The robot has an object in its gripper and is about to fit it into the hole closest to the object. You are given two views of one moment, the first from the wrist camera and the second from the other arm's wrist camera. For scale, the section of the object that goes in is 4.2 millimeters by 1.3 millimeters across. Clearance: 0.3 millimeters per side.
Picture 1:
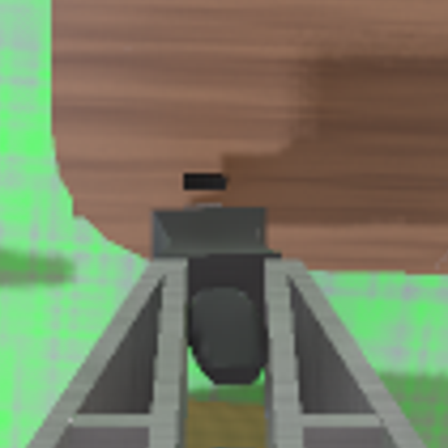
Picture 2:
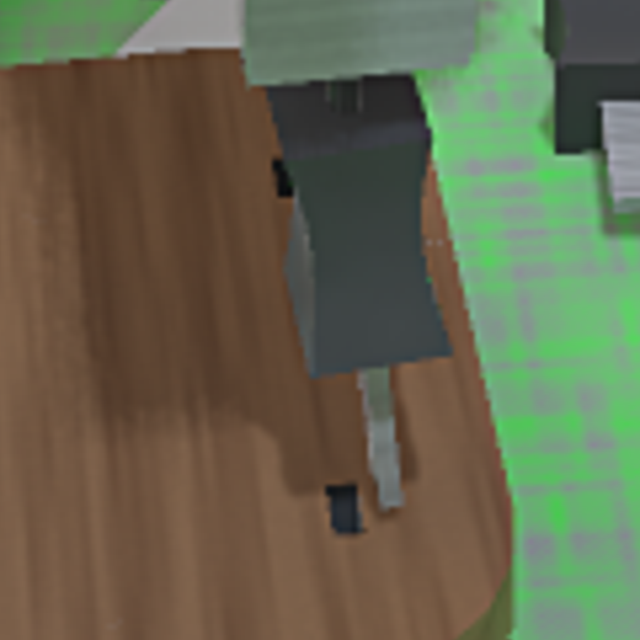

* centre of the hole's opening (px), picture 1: (205, 182)
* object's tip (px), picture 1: (201, 209)
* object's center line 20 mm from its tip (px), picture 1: (213, 270)
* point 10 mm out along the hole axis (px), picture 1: (206, 213)
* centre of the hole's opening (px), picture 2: (344, 509)
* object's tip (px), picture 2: (386, 487)
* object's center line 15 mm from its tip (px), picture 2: (363, 281)
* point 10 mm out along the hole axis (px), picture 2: (337, 379)
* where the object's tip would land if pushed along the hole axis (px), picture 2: (387, 508)
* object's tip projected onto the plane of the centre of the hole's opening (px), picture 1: (201, 204)
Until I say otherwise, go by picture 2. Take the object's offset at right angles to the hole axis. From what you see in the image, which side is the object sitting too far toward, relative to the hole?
The right
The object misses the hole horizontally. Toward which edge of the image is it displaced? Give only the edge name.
right
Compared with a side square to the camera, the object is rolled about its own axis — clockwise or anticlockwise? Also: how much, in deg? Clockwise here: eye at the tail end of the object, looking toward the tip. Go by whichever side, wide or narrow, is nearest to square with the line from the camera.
Unclear from this view: somewhere between 4° clockwise and 24° anticlockwise. A closer look or another angle would help.
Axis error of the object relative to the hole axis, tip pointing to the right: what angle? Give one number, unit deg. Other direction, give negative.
3
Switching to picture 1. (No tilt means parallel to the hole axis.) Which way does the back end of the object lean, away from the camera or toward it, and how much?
Toward the camera, 3 degrees.
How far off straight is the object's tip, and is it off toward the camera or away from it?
3°, away from the camera
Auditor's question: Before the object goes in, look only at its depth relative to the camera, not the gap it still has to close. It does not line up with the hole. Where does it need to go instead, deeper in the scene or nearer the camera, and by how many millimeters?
Nearer the camera, 2.5 mm
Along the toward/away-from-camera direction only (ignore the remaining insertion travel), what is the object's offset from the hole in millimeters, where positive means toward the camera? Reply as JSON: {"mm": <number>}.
{"mm": -2.5}
